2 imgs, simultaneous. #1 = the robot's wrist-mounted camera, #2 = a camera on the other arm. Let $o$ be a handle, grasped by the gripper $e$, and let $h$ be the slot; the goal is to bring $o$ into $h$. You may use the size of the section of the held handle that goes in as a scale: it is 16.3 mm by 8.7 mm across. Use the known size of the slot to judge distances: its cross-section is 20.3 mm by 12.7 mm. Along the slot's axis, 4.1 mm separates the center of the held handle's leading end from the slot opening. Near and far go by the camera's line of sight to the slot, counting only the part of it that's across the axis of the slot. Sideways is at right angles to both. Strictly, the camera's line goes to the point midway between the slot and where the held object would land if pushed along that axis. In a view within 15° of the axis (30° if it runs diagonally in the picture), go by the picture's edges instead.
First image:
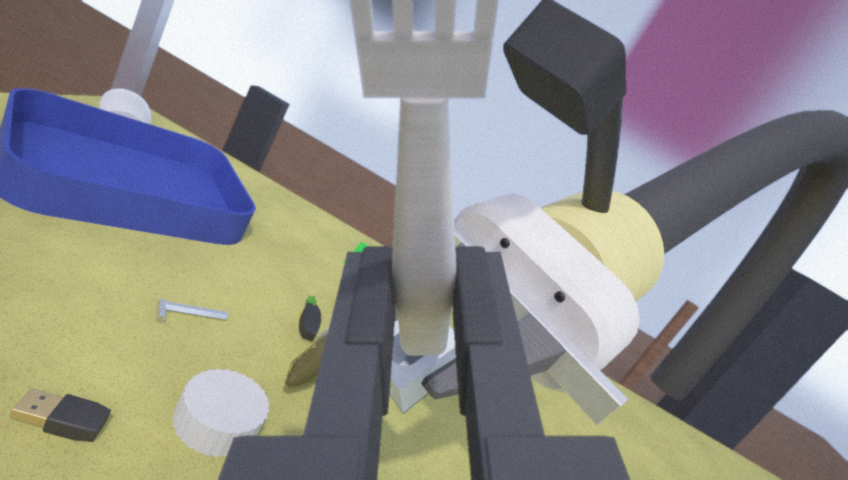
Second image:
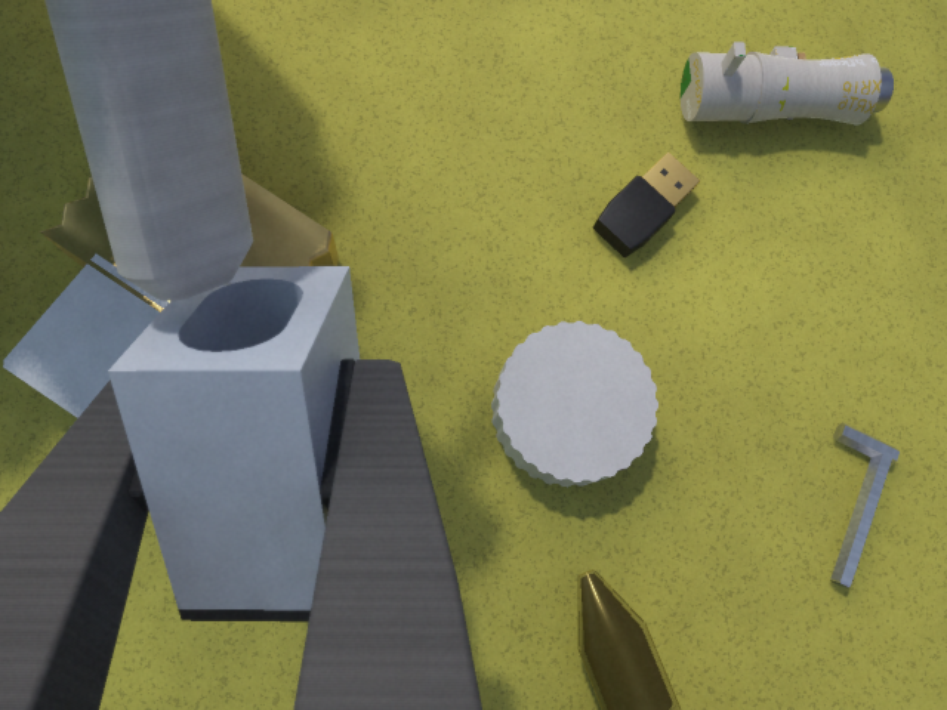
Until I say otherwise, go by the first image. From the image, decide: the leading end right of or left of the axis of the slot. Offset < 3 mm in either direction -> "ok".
right
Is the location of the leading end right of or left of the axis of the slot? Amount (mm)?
right, 4 mm
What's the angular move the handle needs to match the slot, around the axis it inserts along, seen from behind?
38 degrees counterclockwise
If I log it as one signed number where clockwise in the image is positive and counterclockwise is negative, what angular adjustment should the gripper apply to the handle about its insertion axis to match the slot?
-38°
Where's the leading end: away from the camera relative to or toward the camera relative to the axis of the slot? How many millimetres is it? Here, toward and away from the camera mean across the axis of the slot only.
toward, 3 mm
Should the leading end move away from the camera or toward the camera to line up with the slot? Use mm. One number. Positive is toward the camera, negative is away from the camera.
-3
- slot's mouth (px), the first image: [413, 342]
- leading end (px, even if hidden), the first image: [424, 347]
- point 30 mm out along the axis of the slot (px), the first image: [411, 309]
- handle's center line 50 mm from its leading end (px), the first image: [424, 283]
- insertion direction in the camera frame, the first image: [0.00, 0.53, 0.85]
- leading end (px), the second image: [194, 285]
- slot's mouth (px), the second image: [243, 312]
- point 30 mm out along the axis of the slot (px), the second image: [195, 56]
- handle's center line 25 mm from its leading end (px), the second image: [147, 67]
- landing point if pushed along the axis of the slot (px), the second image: [201, 315]
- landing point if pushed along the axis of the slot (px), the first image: [424, 351]
